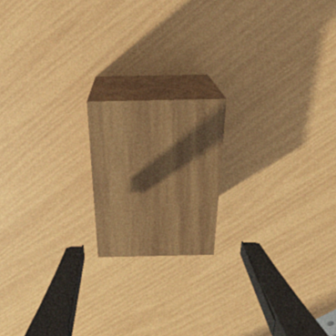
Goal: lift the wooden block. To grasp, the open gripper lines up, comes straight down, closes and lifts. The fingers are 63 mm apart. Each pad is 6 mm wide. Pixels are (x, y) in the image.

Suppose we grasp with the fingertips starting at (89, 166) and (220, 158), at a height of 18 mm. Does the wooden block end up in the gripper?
Yes
